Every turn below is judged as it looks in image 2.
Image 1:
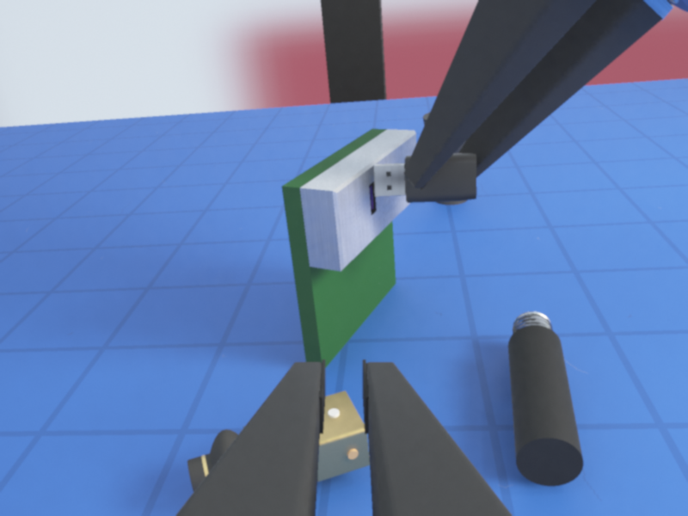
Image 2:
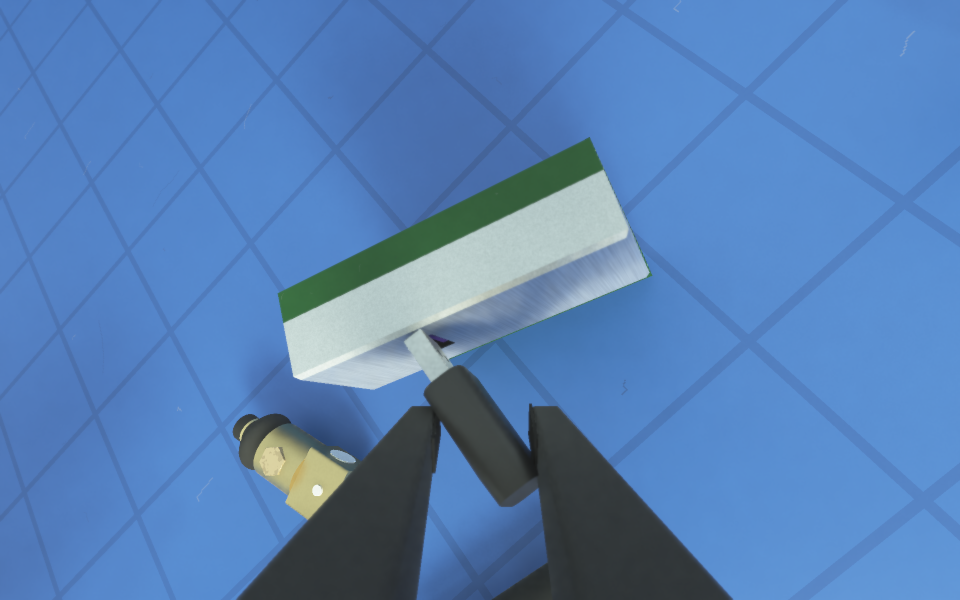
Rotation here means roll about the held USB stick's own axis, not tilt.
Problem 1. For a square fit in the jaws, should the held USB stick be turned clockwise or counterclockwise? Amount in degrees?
16.2° clockwise
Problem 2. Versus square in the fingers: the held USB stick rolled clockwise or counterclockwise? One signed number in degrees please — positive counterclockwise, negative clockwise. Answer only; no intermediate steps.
16.2
